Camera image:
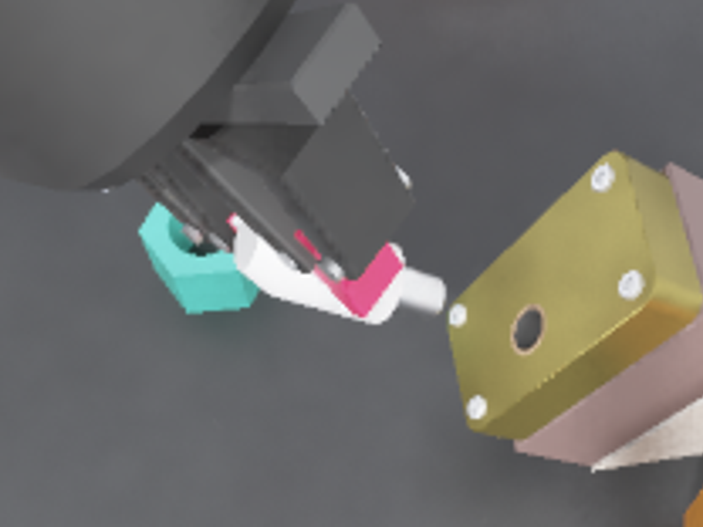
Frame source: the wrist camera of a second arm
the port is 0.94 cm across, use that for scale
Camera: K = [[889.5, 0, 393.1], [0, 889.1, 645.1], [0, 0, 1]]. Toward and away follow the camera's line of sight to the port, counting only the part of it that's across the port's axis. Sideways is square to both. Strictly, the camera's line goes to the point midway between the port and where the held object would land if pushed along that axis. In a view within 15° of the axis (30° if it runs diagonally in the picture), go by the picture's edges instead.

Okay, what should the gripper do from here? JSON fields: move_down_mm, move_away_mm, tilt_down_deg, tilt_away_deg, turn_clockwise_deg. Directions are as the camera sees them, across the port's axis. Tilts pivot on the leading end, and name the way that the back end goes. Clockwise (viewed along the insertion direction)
{"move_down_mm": 0.0, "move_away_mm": 0.0, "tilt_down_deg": 0, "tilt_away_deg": 0, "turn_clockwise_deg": 0}
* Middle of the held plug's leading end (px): (435, 301)
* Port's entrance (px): (528, 329)
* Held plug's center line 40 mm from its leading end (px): (268, 248)
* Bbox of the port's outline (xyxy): [514, 308, 542, 350]
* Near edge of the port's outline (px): (541, 333)
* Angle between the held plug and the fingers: 27 degrees
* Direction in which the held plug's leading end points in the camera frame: [0.82, 0.02, 0.58]
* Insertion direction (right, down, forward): [0.81, 0.02, 0.58]
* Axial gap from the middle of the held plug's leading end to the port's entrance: 27.3 mm
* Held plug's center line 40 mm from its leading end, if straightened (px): (268, 248)
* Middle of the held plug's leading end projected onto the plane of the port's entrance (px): (528, 329)
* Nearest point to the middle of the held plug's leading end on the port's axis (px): (435, 300)
